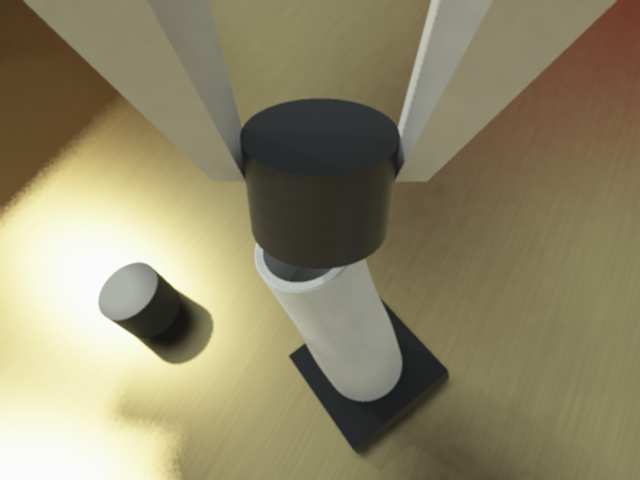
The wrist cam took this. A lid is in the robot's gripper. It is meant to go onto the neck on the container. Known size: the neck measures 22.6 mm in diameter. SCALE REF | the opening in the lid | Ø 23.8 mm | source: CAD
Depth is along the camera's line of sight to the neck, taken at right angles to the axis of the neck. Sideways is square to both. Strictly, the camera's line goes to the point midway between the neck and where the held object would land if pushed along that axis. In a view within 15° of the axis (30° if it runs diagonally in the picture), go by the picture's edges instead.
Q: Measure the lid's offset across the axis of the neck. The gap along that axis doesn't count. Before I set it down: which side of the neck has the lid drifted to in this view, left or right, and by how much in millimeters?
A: Right, 4.8 millimeters

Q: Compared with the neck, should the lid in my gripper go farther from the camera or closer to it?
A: It should go farther from the camera.

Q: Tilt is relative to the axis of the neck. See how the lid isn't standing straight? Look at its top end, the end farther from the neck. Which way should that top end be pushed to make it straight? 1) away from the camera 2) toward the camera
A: 2

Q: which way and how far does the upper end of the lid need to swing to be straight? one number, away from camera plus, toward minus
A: -9°

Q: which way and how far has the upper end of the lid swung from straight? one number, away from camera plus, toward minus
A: +9°

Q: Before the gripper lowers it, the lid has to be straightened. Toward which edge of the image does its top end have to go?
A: Left
